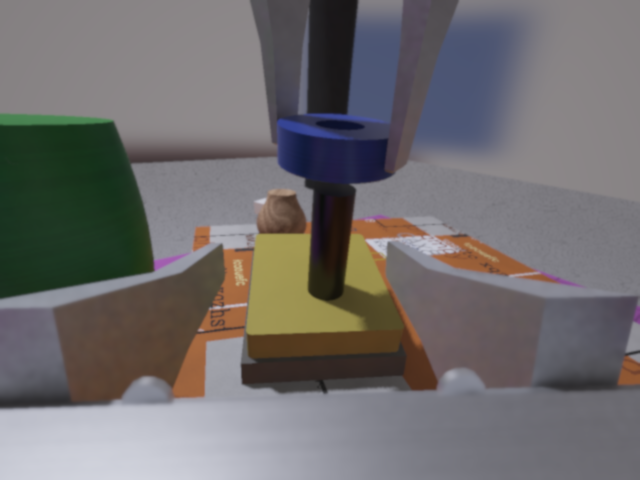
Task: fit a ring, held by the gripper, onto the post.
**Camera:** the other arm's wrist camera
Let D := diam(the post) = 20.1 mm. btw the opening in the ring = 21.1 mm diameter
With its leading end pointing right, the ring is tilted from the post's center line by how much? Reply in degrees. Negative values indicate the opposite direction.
0

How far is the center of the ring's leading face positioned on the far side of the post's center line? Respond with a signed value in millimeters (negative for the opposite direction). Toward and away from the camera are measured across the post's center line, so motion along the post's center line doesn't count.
0.2

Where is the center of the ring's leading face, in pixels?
(336, 163)

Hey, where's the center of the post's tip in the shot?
(334, 188)

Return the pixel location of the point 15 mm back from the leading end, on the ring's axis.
(339, 128)

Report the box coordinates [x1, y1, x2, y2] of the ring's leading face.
[277, 148, 396, 184]

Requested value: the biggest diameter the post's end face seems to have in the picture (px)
43 px

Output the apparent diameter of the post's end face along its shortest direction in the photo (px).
15 px

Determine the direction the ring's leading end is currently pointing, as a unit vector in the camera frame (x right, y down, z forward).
[-0.06, 0.87, 0.49]

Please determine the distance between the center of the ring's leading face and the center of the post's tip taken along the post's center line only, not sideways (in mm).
11.7 mm

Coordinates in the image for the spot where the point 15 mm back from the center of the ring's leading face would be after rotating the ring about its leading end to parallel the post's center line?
(339, 129)

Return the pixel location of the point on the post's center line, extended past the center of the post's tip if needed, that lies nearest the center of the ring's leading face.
(337, 163)

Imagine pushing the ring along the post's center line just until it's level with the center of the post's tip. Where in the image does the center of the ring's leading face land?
(334, 188)
